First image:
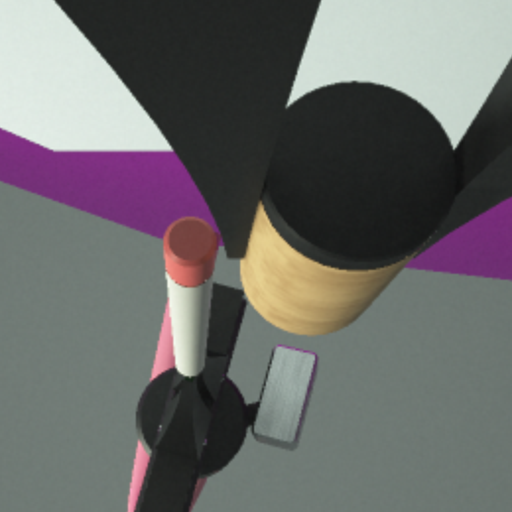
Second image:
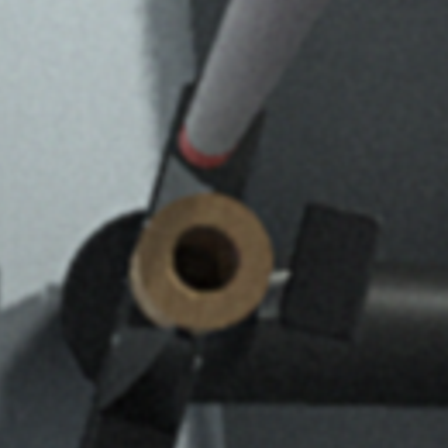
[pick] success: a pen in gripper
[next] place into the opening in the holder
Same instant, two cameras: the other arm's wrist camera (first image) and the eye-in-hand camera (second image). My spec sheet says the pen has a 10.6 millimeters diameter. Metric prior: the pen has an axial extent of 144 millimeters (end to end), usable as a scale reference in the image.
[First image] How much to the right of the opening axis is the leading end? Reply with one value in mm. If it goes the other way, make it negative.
-24
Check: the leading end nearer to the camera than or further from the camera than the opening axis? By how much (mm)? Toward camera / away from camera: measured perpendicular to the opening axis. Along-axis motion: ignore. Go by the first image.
0 mm
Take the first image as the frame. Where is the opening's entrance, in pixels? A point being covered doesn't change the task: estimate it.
(309, 268)
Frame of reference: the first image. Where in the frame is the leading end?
(190, 239)
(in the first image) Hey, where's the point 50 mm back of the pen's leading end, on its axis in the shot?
(190, 309)
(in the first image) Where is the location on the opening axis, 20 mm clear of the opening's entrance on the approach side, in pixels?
(294, 297)
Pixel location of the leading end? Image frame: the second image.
(206, 142)
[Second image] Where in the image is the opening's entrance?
(204, 259)
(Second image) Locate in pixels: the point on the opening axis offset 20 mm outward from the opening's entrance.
(214, 250)
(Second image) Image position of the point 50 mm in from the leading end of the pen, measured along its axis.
(234, 86)
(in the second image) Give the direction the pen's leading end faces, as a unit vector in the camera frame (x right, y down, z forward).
[0.02, 0.19, 0.98]
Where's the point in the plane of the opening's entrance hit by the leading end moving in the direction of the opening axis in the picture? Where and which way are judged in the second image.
(206, 142)
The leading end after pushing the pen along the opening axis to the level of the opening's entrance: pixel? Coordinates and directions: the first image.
(190, 239)
